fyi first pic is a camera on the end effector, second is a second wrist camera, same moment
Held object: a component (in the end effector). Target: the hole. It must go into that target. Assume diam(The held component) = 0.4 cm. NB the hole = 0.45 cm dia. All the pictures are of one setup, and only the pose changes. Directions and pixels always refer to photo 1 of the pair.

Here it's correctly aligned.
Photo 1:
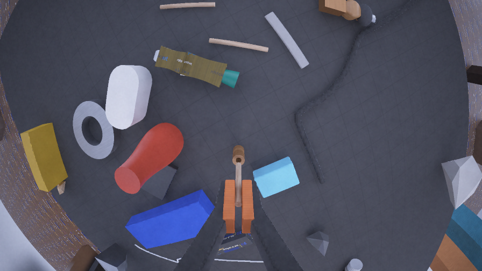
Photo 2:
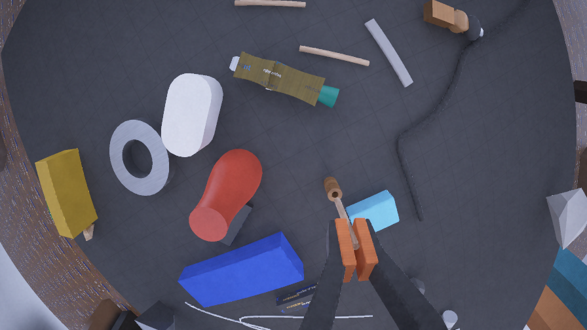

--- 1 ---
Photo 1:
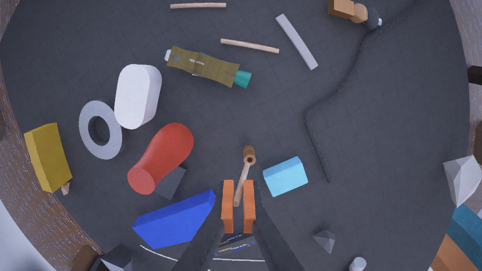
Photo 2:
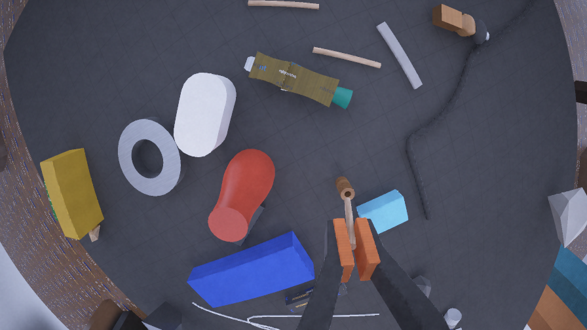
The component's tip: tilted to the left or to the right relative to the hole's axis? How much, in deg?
right, 10 degrees
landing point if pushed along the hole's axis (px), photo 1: (246, 159)

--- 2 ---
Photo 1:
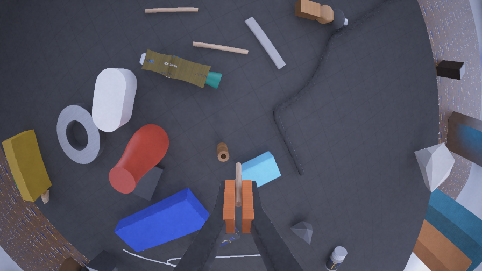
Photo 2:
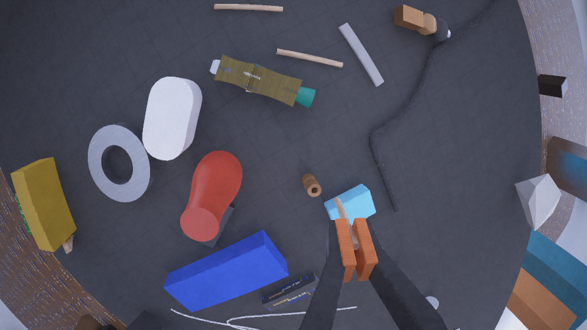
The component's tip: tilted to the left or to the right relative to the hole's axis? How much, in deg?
right, 8 degrees
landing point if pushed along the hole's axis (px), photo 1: (235, 154)

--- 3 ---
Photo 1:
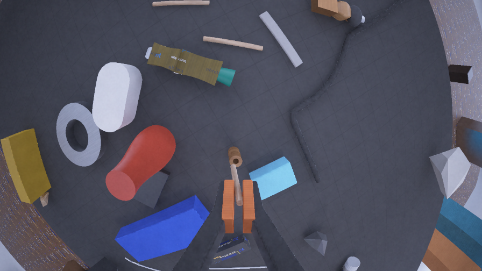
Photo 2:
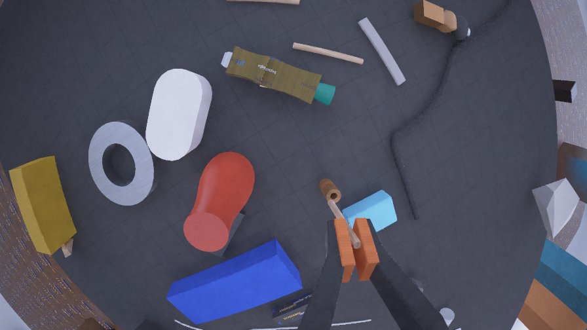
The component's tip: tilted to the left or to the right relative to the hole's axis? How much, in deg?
0 degrees
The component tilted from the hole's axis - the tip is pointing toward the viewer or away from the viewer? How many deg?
0 degrees
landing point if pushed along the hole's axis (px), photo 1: (232, 165)

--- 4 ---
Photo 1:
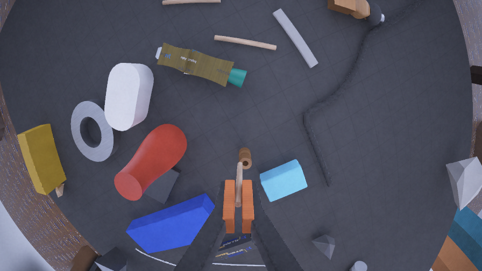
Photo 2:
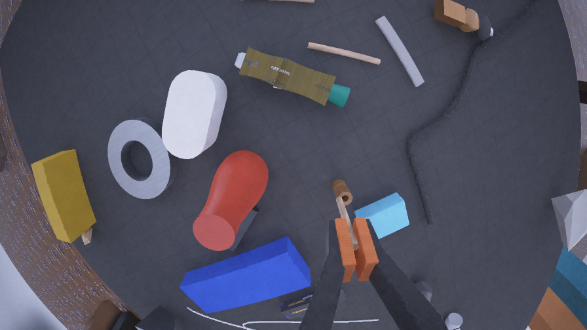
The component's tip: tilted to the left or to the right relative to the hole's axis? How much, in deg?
right, 2 degrees
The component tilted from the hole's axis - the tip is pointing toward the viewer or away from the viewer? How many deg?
toward, 1 degree
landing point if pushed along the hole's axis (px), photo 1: (240, 164)
